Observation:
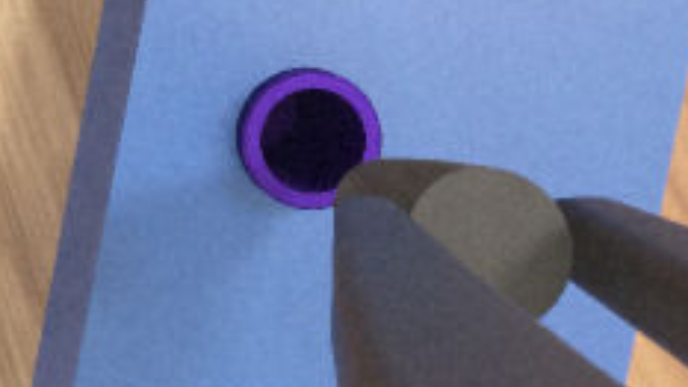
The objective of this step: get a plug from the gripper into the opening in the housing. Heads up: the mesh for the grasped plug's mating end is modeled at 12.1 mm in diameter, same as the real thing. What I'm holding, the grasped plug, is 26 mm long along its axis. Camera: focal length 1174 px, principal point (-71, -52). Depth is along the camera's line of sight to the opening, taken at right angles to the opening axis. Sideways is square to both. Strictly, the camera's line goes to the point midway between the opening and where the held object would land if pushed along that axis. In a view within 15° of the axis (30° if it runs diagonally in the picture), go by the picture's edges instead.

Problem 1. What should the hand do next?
Swing the plug's back end 4.0 degrees down in the image and 7.4 degrees away from the camera, pivoting on its tip. Shift the plug 2 mm up in the image and 2 mm toward the camera. Then guide it straight in.
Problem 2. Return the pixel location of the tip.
(385, 210)
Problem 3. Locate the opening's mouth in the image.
(313, 140)
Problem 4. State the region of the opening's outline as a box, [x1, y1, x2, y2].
[260, 87, 366, 193]
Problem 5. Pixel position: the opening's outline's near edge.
(267, 113)
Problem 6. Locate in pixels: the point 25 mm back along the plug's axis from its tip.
(485, 248)
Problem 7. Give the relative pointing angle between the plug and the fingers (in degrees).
13.2 degrees
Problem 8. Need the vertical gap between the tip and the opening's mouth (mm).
20 mm
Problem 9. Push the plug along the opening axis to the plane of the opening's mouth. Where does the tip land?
(319, 168)
